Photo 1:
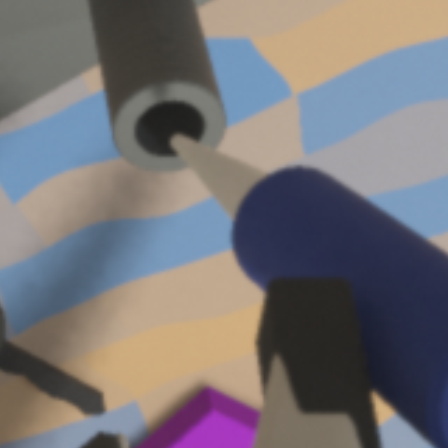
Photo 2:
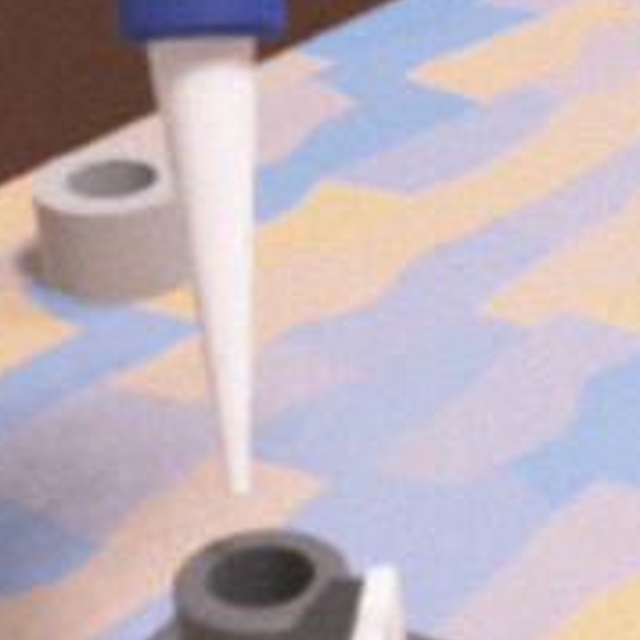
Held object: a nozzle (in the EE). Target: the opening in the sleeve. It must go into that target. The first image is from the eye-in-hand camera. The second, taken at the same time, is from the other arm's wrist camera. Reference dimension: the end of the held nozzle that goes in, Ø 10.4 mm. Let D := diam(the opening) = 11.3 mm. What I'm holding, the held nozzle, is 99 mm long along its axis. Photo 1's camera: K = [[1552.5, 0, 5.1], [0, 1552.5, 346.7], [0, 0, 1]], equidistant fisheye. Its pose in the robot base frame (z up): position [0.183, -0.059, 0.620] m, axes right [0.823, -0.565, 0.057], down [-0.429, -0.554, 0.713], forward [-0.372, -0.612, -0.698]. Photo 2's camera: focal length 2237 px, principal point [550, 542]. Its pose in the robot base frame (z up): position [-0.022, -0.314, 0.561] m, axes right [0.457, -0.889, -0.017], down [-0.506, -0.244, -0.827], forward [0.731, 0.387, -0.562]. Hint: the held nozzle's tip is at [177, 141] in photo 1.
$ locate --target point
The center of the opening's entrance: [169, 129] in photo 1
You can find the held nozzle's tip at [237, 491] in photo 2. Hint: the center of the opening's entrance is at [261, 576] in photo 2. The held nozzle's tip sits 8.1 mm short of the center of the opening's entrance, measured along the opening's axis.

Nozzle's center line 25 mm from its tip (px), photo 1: [236, 185]
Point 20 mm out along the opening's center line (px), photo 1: [188, 212]
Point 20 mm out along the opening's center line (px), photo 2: [242, 406]
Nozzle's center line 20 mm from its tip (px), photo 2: [221, 291]
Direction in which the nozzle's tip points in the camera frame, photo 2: [0.06, 0.99, 0.15]
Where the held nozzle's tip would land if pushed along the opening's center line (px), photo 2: [244, 557]
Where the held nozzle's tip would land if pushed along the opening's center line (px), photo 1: [170, 109]

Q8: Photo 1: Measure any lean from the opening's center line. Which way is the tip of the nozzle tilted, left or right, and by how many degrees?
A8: Left, 15 degrees

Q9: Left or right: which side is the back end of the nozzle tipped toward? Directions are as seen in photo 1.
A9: Right

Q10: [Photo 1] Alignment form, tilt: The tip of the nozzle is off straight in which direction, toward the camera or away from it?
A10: The tip is off straight by 21° away from the camera.

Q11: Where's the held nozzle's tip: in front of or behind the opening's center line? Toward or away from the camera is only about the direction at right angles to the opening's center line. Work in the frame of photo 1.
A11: In front
